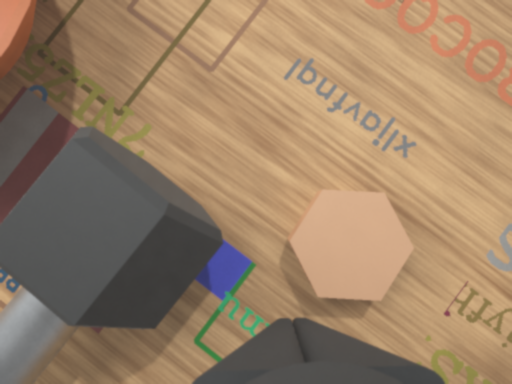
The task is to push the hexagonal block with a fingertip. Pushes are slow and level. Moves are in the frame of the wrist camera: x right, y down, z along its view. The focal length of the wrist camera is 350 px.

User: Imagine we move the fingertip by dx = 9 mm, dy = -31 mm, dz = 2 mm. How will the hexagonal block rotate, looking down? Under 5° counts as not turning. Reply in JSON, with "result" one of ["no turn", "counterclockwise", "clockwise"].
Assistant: {"result": "clockwise"}

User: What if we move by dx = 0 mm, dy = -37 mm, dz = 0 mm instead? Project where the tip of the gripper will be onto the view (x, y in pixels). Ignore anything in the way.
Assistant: (292, 244)
